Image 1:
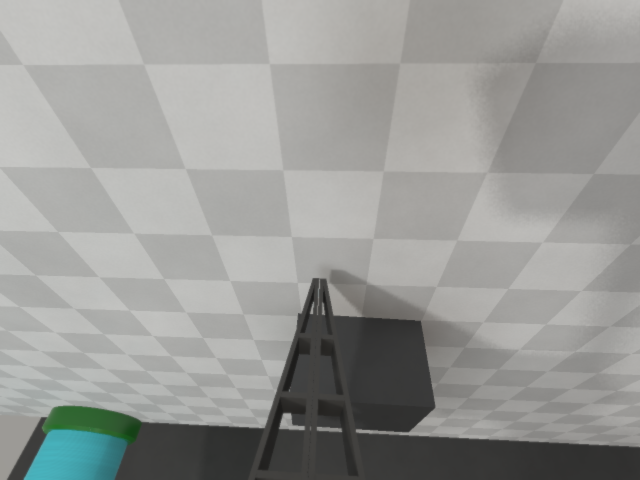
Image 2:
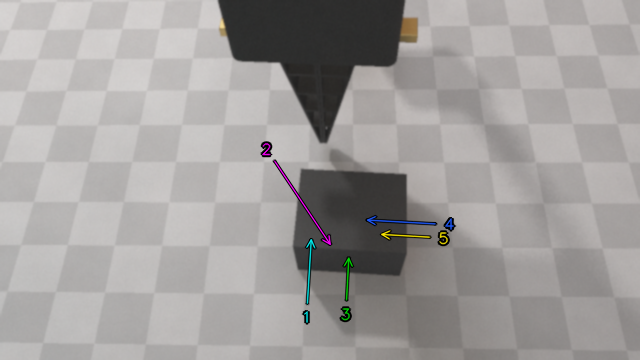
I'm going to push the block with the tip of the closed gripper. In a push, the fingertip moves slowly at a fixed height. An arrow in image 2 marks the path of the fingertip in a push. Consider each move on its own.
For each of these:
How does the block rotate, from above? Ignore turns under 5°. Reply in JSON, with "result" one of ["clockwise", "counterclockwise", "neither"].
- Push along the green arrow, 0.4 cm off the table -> {"result": "neither"}
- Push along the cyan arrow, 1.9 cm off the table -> {"result": "clockwise"}
